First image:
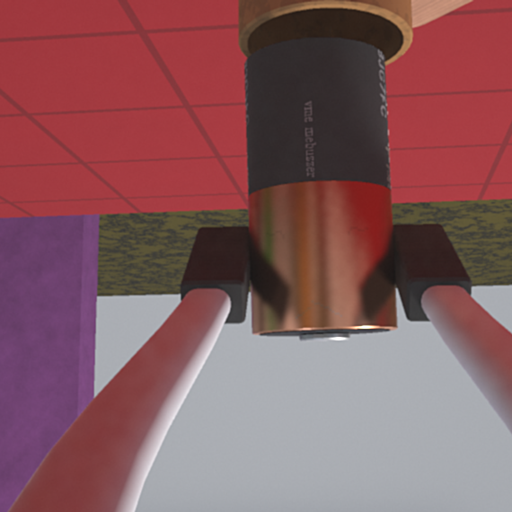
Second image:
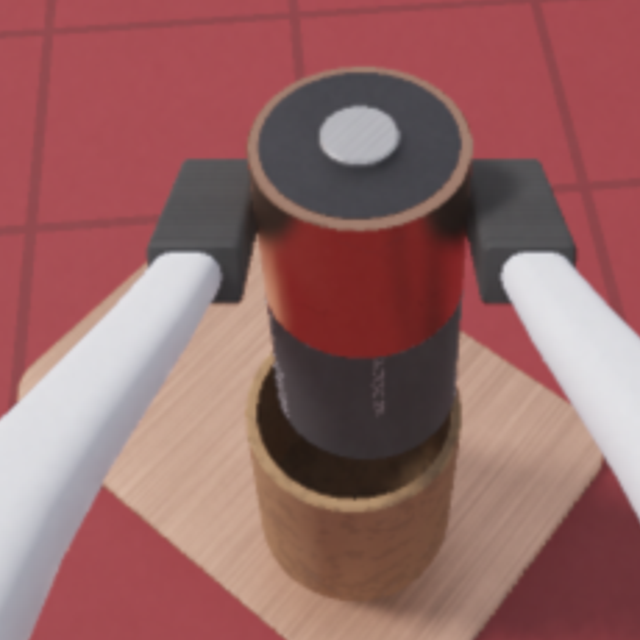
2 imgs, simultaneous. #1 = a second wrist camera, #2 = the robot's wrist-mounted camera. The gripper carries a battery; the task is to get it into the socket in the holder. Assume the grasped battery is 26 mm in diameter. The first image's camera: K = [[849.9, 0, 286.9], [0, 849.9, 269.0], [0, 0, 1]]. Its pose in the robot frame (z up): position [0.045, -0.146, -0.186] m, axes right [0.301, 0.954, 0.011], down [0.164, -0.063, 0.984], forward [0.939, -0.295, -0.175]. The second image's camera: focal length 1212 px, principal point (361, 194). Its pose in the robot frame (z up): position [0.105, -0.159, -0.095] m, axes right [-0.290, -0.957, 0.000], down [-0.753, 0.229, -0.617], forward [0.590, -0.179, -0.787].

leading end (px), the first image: (314, 62)
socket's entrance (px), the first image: (325, 44)
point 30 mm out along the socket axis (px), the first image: (328, 205)
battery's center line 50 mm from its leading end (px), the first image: (324, 333)
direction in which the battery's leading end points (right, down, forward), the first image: [-0.03, -0.99, 0.11]
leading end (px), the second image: (367, 380)
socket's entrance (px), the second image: (353, 408)
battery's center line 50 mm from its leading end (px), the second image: (359, 141)
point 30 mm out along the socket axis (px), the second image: (352, 293)
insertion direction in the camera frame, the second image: [0.00, 0.62, 0.79]
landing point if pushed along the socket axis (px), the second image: (367, 387)
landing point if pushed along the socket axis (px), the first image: (314, 52)

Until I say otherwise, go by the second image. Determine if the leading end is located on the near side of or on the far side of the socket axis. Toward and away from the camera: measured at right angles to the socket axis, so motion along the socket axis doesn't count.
far side

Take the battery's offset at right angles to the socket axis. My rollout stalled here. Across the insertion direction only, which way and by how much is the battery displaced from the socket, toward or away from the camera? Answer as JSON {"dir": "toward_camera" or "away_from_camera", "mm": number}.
{"dir": "away_from_camera", "mm": 3.4}

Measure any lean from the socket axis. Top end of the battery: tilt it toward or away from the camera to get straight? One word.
toward

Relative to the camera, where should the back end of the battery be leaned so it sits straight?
Toward the camera

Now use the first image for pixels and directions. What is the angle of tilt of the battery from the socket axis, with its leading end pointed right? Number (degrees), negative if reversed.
-1

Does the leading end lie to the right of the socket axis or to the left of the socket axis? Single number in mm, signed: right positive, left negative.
-2.1

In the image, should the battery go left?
No
